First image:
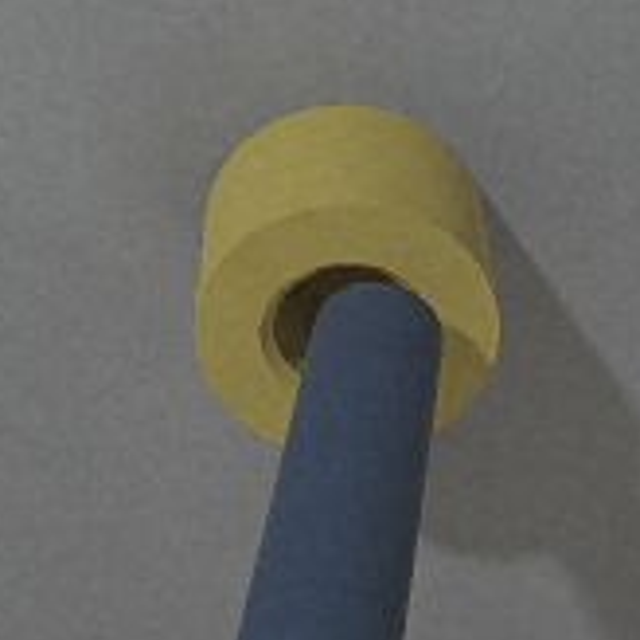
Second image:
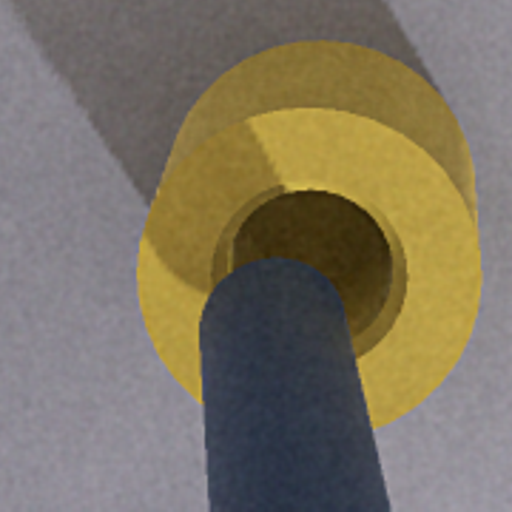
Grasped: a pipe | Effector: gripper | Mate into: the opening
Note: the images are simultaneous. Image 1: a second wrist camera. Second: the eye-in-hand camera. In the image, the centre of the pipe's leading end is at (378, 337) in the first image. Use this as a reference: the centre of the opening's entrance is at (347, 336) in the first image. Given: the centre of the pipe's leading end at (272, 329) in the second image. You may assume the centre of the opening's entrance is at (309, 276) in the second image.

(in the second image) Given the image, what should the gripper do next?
Tilt the pipe's tail end 7.6 deg left, pivoting on its leading end. Shift the pipe 2 mm right and 3 mm towards the camera. Then slide it straight in.

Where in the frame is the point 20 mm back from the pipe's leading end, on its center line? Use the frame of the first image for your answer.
(347, 501)

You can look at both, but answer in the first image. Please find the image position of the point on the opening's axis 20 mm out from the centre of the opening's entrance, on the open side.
(351, 495)

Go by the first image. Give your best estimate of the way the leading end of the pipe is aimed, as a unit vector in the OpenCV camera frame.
[0.14, -0.37, 0.92]

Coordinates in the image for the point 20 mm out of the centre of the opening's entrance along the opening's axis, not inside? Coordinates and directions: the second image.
(291, 407)

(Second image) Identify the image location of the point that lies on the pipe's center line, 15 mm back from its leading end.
(287, 430)

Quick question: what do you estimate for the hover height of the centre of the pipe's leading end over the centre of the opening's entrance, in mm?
4

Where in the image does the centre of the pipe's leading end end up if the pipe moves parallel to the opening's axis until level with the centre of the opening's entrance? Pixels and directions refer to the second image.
(276, 308)

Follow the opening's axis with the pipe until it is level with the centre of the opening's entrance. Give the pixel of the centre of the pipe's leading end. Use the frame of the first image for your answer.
(376, 311)

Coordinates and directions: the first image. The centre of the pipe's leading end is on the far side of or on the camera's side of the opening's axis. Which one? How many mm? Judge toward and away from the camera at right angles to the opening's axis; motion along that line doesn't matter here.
2 mm to the camera's side

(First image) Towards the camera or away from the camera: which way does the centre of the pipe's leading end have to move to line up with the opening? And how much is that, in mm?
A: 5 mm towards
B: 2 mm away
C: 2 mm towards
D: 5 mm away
B
